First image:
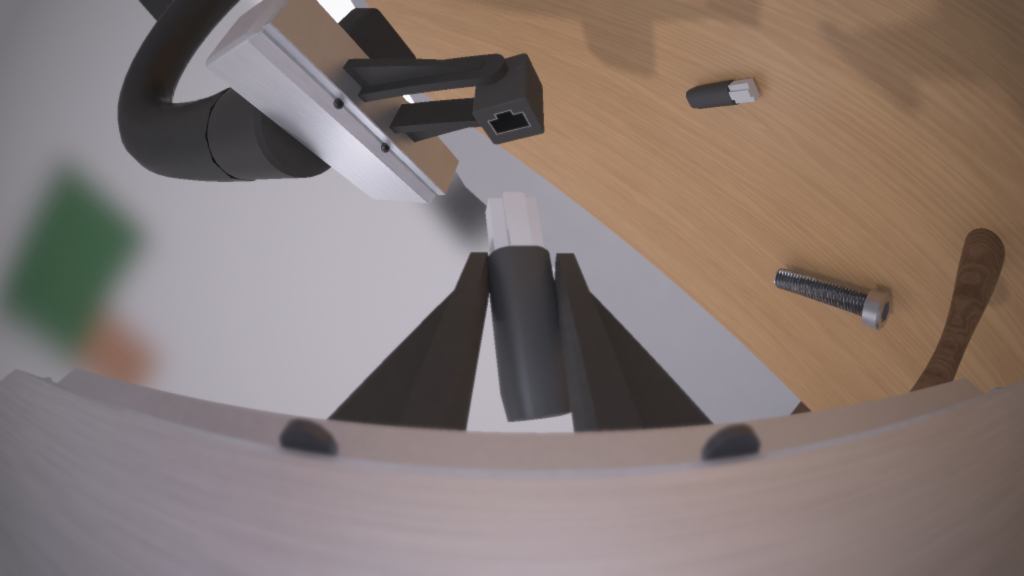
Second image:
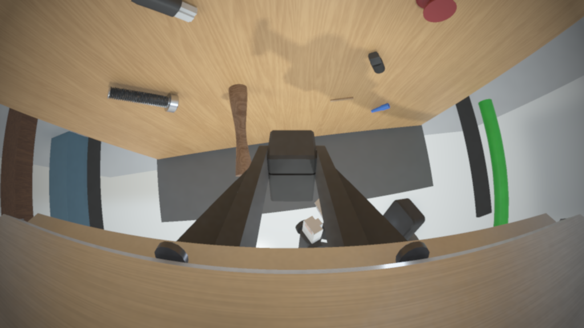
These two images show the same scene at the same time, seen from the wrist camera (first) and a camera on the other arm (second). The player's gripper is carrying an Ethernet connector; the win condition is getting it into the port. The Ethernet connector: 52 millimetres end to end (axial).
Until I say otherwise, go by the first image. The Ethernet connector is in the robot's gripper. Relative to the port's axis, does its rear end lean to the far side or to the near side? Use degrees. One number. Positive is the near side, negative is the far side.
2.1
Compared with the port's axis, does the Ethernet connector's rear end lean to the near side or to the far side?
near side
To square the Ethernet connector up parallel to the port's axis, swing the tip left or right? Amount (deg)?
7.7 deg right
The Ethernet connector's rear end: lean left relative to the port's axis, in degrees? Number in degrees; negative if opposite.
-7.7
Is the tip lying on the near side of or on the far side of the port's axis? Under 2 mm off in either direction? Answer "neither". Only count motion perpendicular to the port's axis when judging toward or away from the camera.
near side
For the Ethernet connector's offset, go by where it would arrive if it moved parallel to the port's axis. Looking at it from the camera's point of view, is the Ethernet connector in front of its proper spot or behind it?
front
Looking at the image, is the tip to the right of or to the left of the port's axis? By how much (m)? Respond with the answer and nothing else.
0.0008 m right
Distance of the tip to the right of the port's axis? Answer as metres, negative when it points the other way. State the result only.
0.0008
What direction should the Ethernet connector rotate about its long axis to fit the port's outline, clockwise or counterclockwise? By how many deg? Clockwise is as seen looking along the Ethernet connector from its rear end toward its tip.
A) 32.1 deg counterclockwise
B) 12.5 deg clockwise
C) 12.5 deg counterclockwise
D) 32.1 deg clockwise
A
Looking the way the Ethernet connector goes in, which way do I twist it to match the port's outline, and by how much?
Counterclockwise, 32.1°
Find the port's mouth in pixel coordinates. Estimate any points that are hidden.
[509, 123]
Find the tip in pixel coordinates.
[509, 204]
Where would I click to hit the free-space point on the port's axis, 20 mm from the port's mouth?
[507, 170]
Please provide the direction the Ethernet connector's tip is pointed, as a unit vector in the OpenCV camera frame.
[-0.12, -0.92, 0.37]
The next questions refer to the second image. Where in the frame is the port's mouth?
[292, 186]
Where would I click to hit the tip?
[313, 224]
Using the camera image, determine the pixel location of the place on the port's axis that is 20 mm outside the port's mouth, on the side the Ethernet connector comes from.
[292, 212]
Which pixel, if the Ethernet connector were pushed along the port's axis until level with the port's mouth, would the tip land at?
[318, 176]
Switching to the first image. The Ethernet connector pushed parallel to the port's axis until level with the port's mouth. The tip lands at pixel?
[512, 92]
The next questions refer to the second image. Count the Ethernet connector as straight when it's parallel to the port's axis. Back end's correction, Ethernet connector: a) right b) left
a
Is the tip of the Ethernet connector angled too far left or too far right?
Too far right
